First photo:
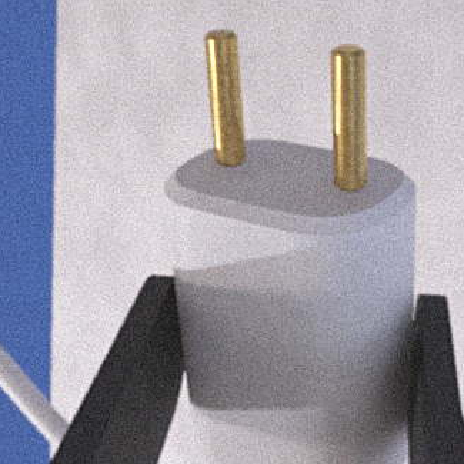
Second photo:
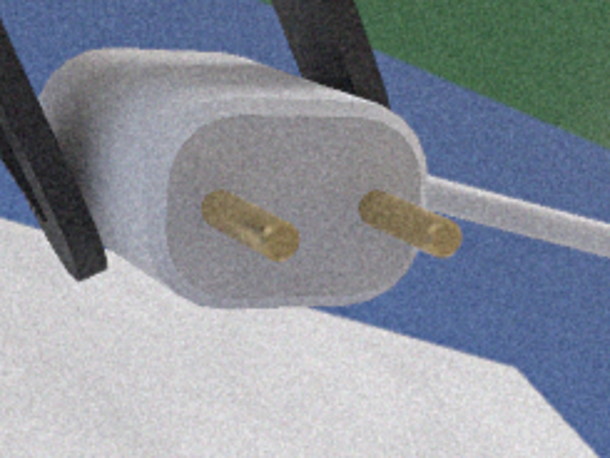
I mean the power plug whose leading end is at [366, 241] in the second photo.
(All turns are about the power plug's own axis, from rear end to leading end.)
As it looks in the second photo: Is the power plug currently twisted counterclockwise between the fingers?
No
